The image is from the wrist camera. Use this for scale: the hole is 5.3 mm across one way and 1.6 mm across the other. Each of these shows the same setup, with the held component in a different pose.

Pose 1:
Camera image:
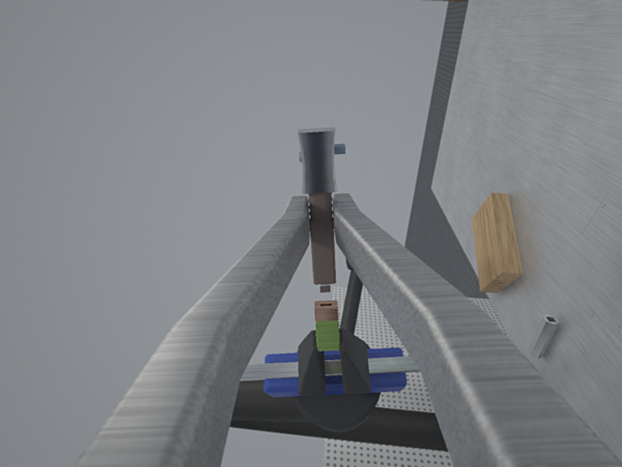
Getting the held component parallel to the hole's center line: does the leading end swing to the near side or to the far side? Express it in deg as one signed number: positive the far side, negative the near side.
0
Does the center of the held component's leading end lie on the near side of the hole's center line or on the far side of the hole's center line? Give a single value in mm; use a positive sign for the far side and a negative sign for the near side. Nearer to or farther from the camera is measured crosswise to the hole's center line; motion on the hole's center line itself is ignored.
0.0
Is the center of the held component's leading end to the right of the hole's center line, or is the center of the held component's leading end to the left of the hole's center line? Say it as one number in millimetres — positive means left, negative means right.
0.0
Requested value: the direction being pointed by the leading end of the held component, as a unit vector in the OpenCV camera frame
[0.06, 0.92, 0.39]

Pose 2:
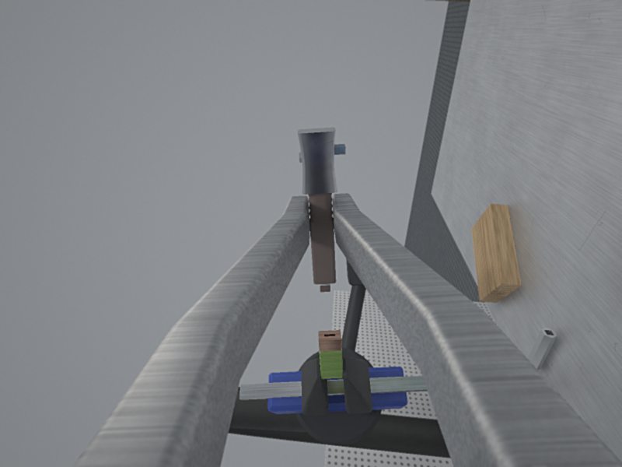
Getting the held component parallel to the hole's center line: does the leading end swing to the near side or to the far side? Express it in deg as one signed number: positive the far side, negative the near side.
0
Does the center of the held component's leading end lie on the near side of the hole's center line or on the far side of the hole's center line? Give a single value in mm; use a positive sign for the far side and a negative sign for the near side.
+1.4
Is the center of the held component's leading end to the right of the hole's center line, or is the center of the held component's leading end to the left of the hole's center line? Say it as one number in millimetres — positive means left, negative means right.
+0.9
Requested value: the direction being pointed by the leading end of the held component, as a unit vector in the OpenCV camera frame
[0.06, 0.91, 0.40]

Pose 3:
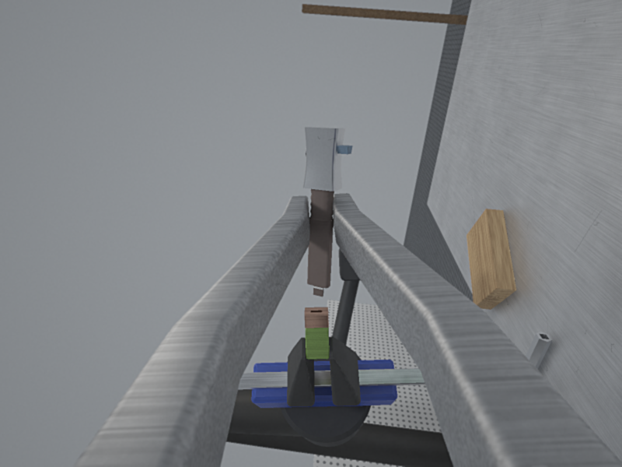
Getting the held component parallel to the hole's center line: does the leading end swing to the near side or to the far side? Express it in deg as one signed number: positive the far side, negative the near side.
+4
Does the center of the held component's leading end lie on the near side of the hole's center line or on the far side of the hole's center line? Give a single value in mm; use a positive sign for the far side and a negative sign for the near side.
-0.9
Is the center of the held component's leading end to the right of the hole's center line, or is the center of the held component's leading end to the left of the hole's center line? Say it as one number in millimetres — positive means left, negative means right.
-1.0
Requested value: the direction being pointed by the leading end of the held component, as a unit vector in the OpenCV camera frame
[-0.03, 0.96, 0.29]

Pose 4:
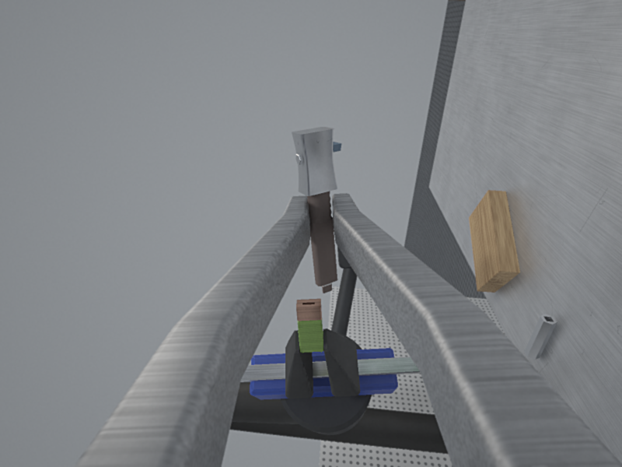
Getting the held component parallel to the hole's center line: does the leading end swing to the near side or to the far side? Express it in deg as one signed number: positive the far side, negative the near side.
0
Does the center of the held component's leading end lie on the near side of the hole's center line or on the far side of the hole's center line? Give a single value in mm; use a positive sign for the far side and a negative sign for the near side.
+7.2
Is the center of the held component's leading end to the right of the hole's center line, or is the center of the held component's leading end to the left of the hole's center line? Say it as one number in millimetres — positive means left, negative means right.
-8.4
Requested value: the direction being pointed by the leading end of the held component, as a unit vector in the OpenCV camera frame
[0.10, 0.91, 0.39]

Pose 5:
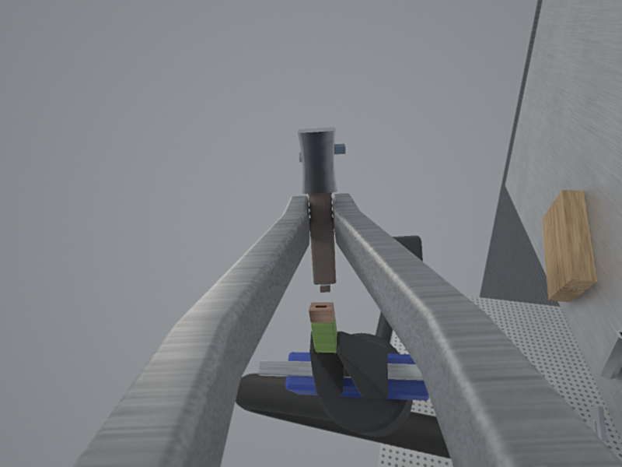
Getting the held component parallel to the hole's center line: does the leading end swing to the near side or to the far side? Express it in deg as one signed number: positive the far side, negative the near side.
-1
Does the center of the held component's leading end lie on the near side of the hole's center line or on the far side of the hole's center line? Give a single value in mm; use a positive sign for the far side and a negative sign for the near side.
-0.9
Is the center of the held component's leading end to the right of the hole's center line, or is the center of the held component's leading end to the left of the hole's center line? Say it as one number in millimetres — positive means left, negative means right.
-2.8
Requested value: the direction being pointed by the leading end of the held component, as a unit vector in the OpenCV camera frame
[0.06, 0.92, 0.39]

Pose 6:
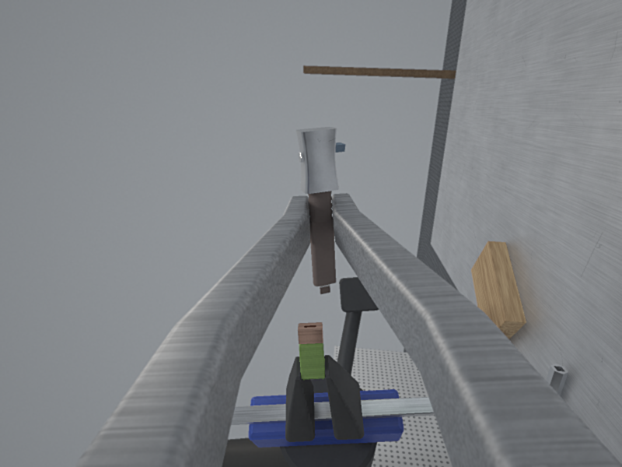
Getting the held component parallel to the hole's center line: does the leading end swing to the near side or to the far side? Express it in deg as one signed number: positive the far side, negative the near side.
-8
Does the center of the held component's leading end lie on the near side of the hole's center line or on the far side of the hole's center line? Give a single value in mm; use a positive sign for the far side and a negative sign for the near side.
+7.2
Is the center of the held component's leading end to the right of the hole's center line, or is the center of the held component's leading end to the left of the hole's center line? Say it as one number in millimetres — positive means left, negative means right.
-7.4
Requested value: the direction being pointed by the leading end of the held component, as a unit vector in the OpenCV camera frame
[0.06, 0.93, 0.36]

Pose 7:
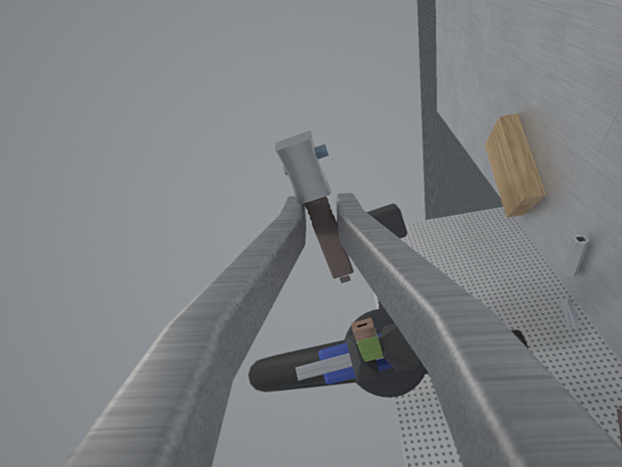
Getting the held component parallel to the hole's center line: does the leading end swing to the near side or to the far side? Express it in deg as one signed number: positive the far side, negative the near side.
0
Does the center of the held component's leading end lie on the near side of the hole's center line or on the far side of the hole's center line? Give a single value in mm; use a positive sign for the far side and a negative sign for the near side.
+0.2
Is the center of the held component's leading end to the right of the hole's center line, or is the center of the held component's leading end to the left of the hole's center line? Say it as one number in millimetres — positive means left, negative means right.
+0.1
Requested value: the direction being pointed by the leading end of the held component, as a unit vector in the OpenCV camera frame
[0.32, 0.79, 0.52]

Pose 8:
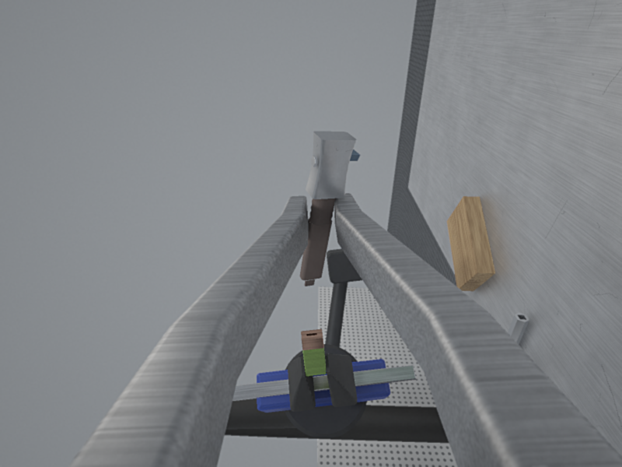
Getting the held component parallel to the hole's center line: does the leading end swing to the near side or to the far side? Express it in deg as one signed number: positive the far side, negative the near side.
-9
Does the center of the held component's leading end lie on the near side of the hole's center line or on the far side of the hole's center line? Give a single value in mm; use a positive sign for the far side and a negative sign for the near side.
-1.0
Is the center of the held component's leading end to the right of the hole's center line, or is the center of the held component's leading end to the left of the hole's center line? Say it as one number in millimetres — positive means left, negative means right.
-1.2
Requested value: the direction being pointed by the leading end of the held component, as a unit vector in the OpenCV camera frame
[-0.13, 0.84, 0.52]
